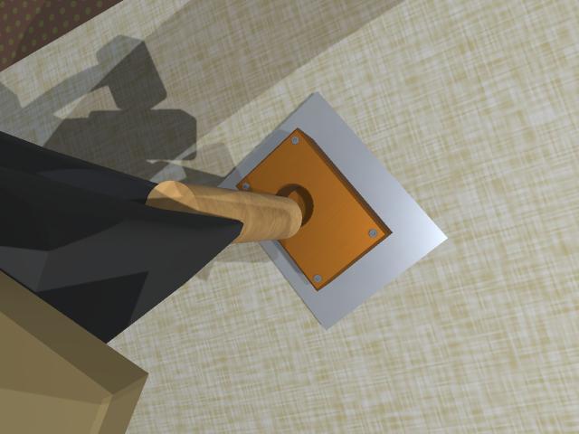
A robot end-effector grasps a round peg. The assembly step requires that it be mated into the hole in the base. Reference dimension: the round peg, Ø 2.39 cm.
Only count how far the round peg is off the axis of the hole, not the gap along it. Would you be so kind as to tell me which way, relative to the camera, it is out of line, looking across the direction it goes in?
Away from the camera

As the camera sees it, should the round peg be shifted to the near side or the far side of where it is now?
the near side

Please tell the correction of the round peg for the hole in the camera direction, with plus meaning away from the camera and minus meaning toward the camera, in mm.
-4.3 mm

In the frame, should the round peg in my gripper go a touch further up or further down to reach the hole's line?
up

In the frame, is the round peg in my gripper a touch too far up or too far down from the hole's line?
down

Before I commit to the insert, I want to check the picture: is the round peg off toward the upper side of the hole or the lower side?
It's off toward the lower side in the picture.

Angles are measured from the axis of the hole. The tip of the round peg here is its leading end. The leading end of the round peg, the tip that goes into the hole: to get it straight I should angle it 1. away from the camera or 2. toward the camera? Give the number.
1

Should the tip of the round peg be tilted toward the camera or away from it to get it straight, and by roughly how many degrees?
Away from the camera, 5°

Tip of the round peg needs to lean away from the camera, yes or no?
Yes
